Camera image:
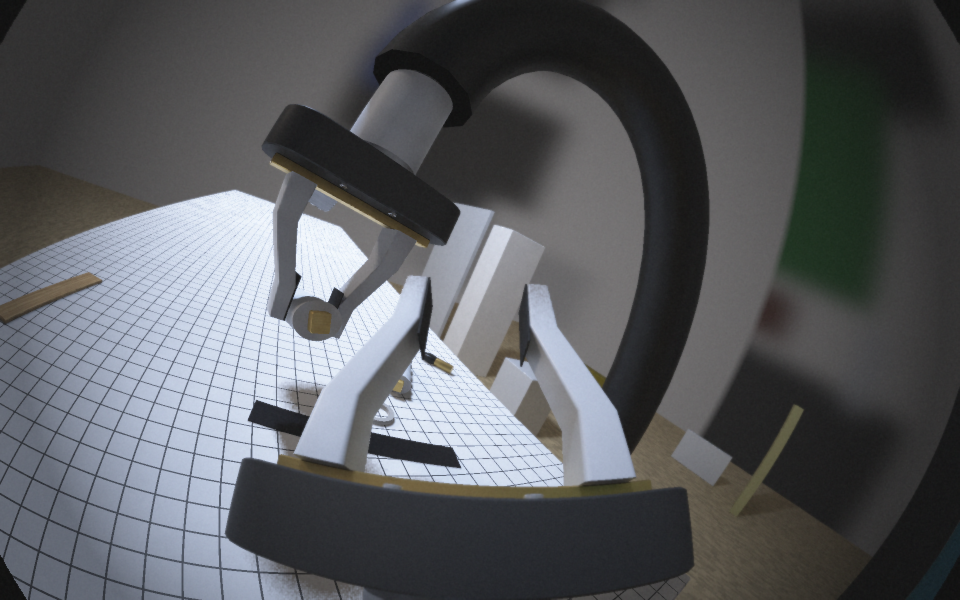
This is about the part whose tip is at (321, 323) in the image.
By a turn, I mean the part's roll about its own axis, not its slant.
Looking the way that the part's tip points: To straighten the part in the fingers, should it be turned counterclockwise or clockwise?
Counterclockwise
